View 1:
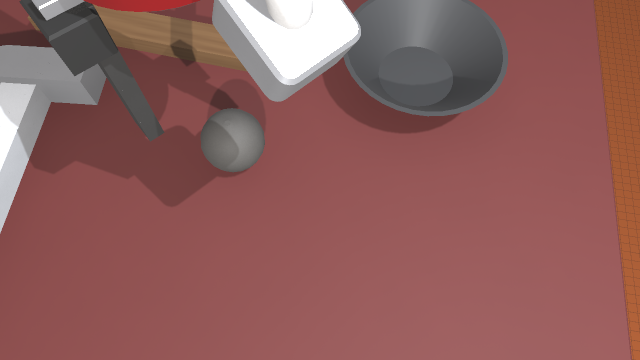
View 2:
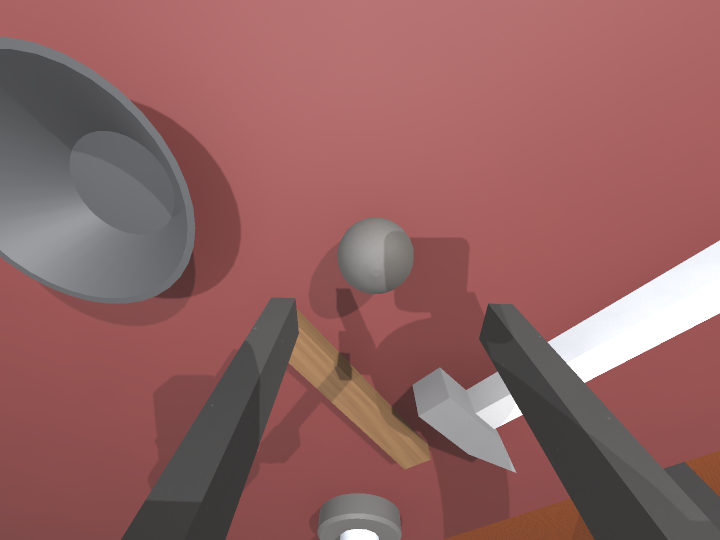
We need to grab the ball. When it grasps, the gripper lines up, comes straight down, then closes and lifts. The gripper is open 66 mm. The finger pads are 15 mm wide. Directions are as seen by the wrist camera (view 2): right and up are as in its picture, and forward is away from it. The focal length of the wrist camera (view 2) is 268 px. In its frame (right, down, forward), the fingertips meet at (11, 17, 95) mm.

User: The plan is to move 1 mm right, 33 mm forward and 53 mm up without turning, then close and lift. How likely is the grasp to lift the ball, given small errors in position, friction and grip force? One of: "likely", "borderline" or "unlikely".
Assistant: unlikely

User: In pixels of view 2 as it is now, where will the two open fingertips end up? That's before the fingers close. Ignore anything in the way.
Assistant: (316, 194) and (454, 198)
